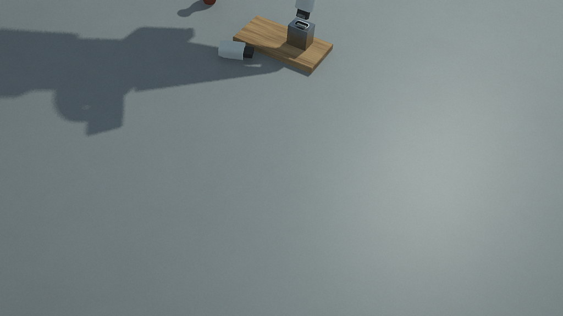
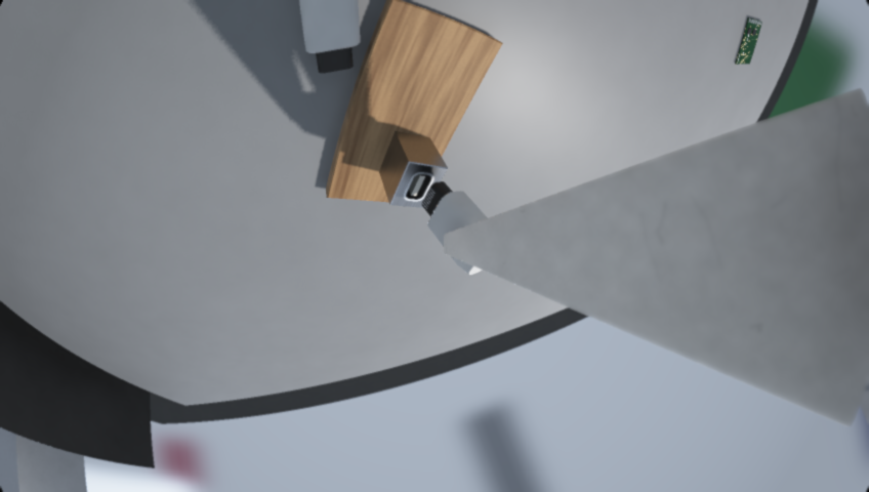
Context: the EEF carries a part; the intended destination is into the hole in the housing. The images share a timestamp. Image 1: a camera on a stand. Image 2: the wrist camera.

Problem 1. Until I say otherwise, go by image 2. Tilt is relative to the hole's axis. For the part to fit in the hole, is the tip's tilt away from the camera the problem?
No

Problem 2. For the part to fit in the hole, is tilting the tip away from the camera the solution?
Yes

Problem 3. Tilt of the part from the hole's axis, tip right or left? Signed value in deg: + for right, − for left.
-12

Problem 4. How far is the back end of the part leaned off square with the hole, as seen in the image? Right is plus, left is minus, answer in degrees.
12°
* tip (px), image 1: (302, 17)
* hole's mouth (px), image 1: (301, 24)
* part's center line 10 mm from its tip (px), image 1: (304, 8)
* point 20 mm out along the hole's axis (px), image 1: (303, 7)
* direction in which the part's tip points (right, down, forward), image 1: [-0.20, 0.82, 0.53]
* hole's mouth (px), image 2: (418, 187)
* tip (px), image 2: (432, 193)
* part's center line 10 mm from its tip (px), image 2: (446, 210)
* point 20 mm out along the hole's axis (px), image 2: (433, 221)
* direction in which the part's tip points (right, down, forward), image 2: [-0.55, -0.73, 0.40]
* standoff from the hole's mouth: 5.7 mm
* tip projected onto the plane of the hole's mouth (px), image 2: (428, 184)
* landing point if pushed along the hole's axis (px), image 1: (301, 21)
